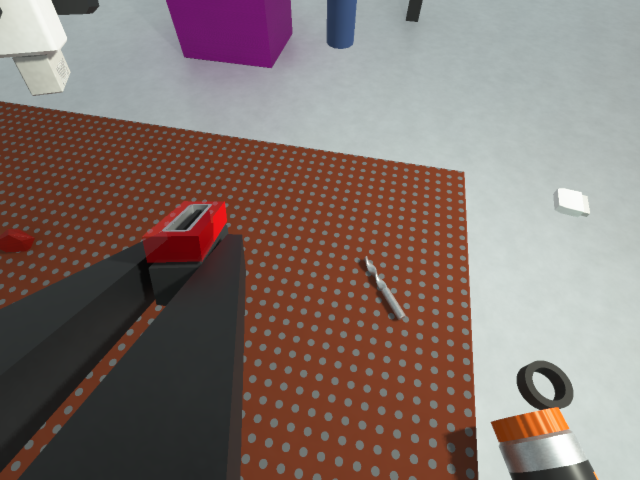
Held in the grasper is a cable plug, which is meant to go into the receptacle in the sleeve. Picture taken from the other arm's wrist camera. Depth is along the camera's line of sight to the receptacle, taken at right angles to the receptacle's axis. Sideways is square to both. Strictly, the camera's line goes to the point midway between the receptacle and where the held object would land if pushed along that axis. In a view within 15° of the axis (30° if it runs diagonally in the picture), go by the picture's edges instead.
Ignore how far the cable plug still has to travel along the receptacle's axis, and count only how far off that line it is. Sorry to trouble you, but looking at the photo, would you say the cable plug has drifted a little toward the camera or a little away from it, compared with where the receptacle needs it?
toward

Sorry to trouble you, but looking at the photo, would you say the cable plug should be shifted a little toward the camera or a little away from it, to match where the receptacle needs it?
away

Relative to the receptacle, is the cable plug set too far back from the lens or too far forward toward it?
Too far forward toward the lens, 7.6 mm.

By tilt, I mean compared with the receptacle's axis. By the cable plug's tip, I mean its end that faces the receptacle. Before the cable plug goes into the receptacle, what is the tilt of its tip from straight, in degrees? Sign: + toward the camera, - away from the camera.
-12°

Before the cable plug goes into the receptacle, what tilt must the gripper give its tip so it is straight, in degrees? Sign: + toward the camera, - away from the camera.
+12°

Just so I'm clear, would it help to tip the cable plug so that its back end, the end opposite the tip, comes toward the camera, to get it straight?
No

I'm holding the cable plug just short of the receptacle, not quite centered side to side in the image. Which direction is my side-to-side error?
Leftward.

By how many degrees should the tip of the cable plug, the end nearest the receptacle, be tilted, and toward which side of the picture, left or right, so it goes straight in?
9° to the left

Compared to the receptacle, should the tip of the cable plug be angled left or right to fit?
Left.

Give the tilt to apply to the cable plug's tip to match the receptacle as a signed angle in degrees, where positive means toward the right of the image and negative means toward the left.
-9°
